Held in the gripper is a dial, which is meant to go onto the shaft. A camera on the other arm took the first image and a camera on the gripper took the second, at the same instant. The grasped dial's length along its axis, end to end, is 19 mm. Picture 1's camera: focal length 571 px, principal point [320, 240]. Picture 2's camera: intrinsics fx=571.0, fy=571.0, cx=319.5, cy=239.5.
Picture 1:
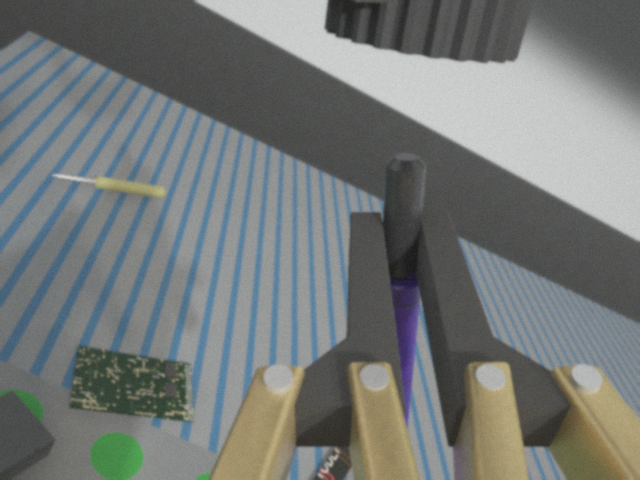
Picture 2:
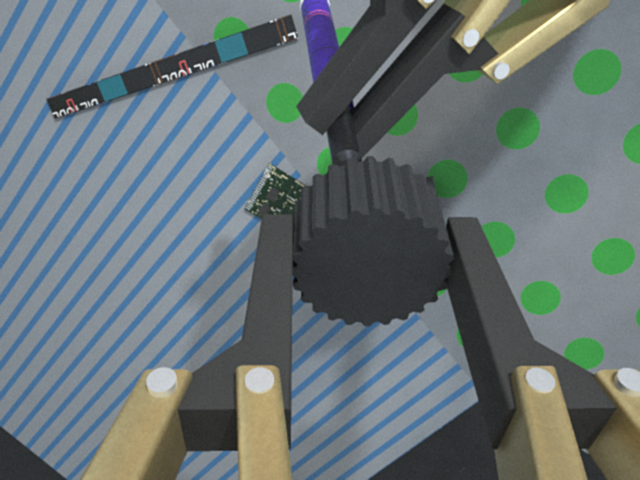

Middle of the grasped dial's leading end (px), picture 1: [419, 41]
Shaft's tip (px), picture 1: [406, 156]
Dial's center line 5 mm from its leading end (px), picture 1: [425, 12]
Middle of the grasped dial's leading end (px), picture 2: [366, 218]
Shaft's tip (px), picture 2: [347, 166]
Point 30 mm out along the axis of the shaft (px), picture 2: [364, 246]
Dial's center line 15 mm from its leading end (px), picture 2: [370, 260]
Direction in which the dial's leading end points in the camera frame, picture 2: [0.00, -0.65, 0.76]
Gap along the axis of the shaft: 22.7 mm
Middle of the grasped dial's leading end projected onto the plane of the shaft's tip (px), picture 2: [353, 159]
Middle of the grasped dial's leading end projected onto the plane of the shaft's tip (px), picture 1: [410, 160]

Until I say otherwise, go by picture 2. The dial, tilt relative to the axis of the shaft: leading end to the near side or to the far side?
Far side

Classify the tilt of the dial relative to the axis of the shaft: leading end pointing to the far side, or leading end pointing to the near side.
Far side

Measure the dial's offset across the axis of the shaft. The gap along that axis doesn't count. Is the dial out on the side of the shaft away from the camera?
No

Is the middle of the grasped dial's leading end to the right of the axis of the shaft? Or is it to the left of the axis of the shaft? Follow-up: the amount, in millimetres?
Right, 1.8 mm

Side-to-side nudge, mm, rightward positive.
-1.8 mm

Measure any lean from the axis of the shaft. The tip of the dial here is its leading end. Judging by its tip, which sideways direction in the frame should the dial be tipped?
Left

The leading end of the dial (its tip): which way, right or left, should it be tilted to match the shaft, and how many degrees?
Left, 4°
